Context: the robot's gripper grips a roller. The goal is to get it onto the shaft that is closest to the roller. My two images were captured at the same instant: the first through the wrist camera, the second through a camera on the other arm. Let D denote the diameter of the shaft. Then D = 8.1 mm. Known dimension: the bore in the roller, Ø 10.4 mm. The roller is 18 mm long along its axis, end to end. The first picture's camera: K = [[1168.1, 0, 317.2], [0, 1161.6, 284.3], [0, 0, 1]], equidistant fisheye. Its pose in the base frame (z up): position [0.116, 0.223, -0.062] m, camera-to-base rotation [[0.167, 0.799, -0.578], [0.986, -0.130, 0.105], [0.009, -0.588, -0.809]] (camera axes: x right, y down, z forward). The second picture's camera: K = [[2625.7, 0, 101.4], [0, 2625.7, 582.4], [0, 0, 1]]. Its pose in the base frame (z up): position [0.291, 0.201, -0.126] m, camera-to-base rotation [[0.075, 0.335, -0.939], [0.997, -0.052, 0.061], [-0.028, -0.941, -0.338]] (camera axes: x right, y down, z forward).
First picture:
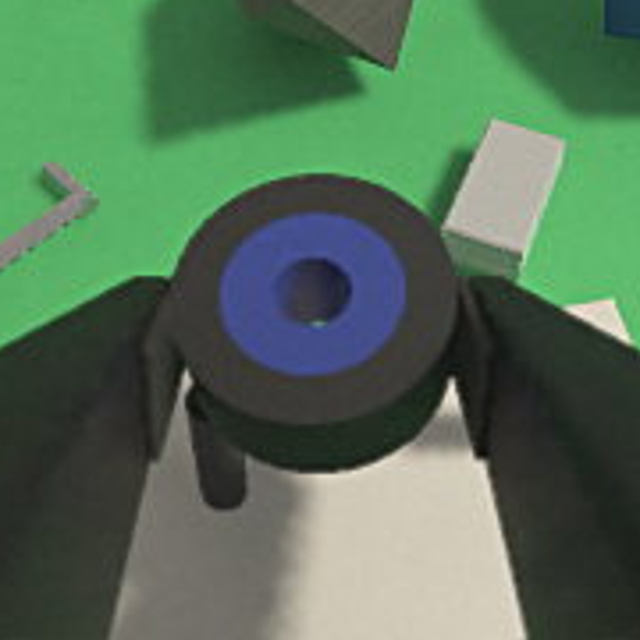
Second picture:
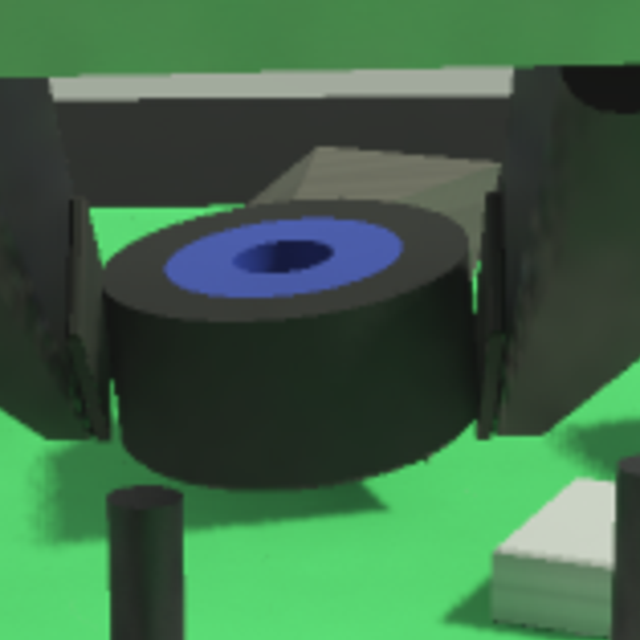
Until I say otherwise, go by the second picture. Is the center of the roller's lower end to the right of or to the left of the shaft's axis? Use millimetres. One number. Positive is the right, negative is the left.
+16

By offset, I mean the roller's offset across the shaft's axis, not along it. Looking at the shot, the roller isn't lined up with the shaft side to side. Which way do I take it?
Left

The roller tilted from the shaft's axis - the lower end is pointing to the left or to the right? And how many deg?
5° right

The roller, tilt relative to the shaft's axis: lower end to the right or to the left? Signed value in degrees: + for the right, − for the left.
+5

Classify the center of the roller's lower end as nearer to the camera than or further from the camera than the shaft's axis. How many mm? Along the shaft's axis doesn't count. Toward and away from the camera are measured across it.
3 mm further

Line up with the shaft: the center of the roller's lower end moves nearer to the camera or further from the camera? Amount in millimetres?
3 mm nearer

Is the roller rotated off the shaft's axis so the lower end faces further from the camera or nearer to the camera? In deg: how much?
5° further

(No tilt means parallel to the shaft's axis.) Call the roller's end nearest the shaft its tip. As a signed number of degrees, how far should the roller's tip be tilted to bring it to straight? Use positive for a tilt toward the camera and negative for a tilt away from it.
+5°
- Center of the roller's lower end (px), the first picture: [322, 354]
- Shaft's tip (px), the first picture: [211, 399]
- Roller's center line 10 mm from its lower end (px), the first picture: [317, 321]
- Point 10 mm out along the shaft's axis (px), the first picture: [207, 363]
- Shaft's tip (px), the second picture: [144, 496]
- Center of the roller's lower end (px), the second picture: [299, 421]
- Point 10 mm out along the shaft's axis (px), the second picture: [142, 405]
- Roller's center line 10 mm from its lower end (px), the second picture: [290, 332]
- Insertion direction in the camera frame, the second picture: [0.03, 0.94, 0.34]
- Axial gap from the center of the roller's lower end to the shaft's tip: 7 mm
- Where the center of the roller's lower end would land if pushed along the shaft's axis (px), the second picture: [299, 486]
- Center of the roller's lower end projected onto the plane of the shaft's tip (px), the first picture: [321, 379]

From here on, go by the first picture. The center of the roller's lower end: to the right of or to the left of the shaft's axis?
Right

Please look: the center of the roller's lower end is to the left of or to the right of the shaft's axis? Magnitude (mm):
16 mm right

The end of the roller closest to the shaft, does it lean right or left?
It leans right.

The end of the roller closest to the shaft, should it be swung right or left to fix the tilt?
It should be swung left.

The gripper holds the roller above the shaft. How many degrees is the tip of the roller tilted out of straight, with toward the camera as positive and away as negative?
-5°

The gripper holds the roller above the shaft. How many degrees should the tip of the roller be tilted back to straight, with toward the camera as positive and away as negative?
+5°
